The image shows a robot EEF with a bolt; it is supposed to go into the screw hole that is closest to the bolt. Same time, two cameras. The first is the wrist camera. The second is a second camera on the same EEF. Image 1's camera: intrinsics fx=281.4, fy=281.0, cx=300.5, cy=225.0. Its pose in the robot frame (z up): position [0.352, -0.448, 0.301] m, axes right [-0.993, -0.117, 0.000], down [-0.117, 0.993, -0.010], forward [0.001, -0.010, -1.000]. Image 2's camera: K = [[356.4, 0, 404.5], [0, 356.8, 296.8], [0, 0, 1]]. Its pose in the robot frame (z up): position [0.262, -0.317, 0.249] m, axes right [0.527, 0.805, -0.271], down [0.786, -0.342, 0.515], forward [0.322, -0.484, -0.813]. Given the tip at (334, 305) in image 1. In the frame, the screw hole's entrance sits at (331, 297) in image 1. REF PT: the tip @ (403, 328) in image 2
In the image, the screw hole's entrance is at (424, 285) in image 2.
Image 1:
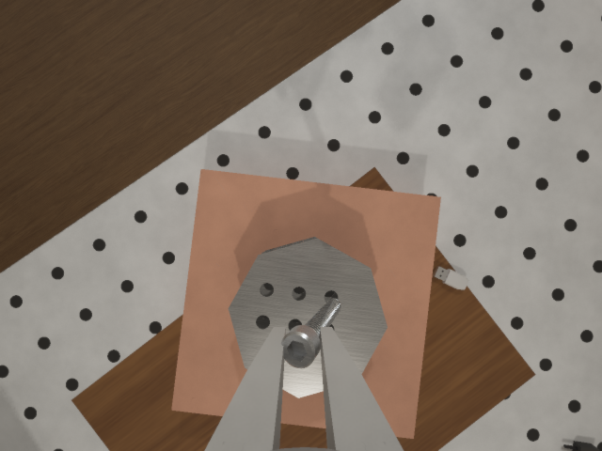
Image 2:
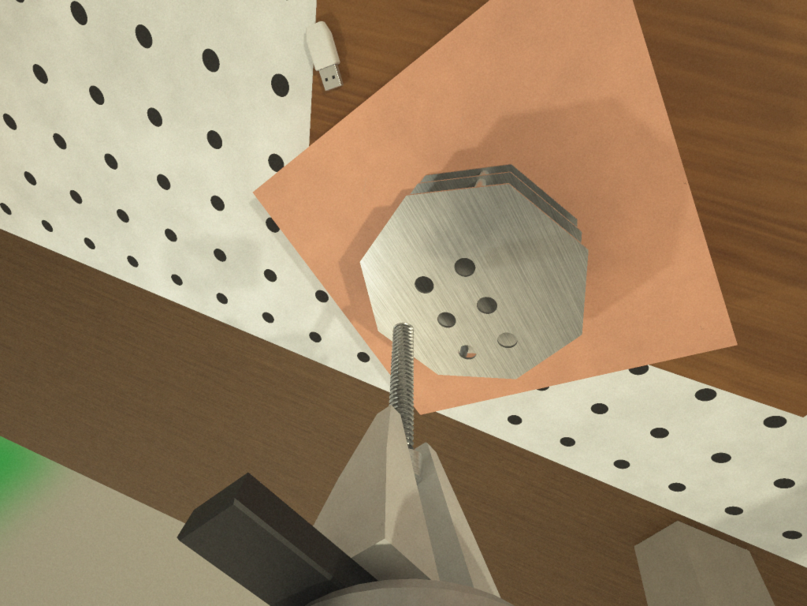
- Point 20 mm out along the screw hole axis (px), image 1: (334, 304)
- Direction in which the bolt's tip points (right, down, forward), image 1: [0.35, -0.02, 0.94]
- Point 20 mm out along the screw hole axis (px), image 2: (415, 304)
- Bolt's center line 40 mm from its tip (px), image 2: (401, 410)
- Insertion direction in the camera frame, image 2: [0.27, -0.52, 0.81]
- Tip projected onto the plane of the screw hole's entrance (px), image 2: (421, 290)
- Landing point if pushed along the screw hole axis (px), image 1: (328, 292)
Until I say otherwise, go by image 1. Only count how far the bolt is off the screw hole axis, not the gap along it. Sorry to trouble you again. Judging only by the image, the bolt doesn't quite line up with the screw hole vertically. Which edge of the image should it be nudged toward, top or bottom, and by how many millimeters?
Bottom, 3.5 mm
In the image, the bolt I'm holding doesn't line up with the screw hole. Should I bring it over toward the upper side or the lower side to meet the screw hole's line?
lower
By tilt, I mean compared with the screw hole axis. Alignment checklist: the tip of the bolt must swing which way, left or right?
left
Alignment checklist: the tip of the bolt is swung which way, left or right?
right
